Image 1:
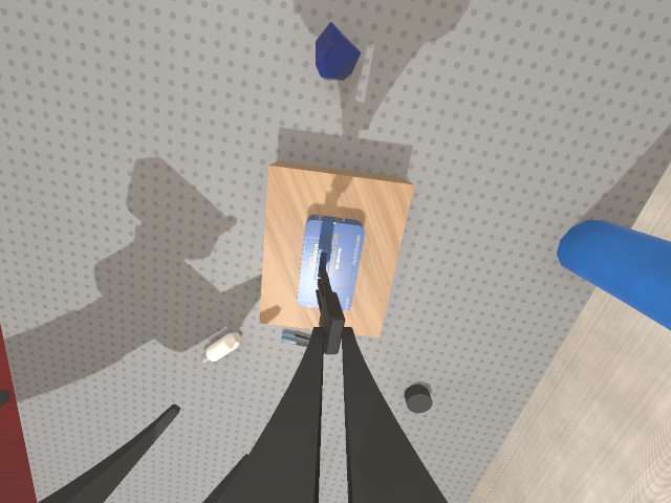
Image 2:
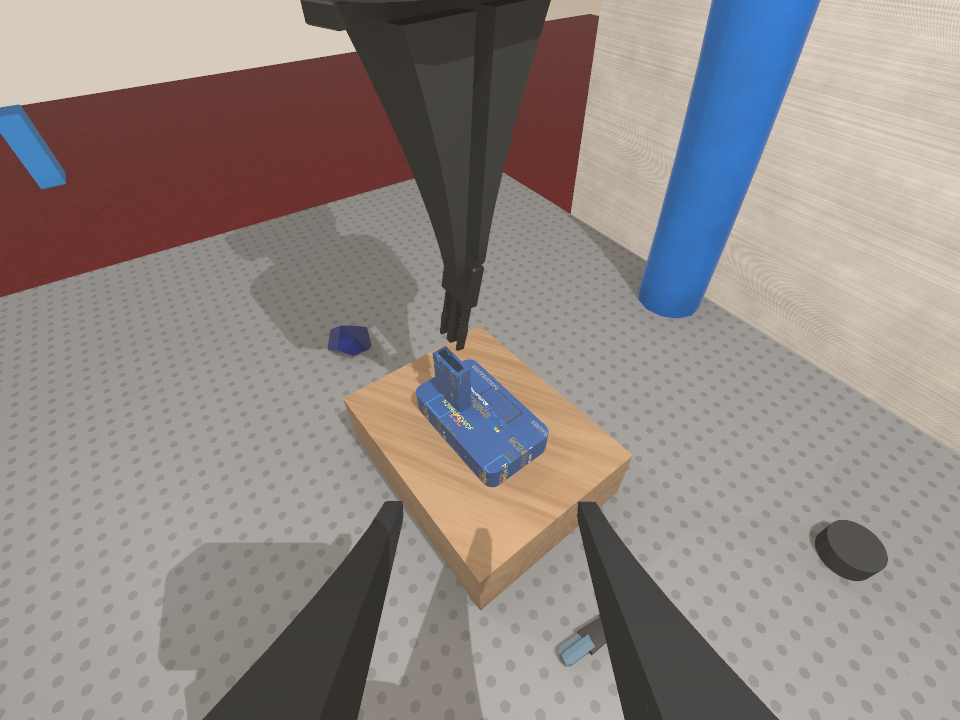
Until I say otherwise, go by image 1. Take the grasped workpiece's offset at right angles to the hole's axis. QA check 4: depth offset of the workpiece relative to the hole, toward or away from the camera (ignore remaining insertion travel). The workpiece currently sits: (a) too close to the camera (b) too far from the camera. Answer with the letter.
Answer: b

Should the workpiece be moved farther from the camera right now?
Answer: No

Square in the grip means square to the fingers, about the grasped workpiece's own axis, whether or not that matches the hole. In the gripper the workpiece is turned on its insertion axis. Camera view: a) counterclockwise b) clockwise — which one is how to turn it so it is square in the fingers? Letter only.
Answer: a

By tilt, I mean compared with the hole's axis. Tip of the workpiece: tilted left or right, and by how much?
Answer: Left by 10°

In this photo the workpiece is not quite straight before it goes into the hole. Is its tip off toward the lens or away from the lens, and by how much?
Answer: Toward the lens, 3°
